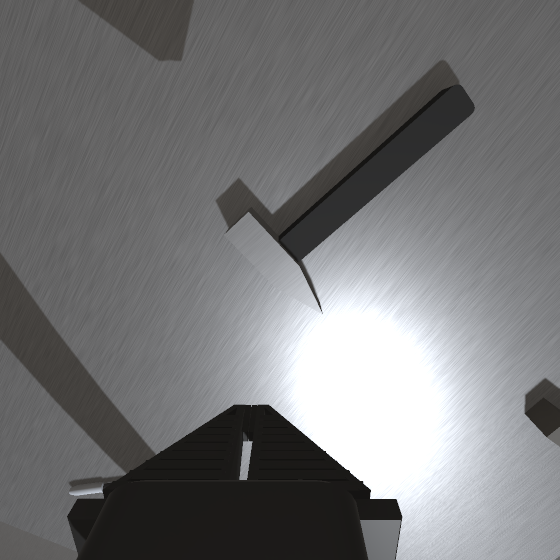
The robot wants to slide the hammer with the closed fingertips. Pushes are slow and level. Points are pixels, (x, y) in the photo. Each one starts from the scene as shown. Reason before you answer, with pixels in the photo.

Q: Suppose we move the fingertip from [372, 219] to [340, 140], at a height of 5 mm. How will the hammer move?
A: Center of mass: [281, 250]
Looking along the push, its line passes 77 mm right of the center of mass.
Pushing on the right turns it counterclockwise.
Answer: It slides, and turns counterclockwise by about 35° (seen from above).

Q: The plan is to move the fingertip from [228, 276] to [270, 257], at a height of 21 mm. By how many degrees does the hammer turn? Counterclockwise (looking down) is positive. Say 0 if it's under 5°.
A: Center of mass: [281, 250]
Looking along the push, its line passes 1 mm left of the center of mass.
That leaves almost no lever to turn it.
Answer: 0

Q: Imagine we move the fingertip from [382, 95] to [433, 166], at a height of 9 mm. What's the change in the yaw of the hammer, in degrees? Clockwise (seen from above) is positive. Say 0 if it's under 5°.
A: Center of mass: [281, 250]
Looking along the push, its line passes 130 mm left of the center of mass.
Pushing on the left turns it clockwise.
Answer: 19

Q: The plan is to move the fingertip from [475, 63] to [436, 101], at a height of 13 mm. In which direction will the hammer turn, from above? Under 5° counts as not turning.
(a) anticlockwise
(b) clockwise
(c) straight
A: Center of mass: [281, 250]
Looking along the push, its line passes 2 mm left of the center of mass.
That leaves almost no lever to turn it.
Answer: c
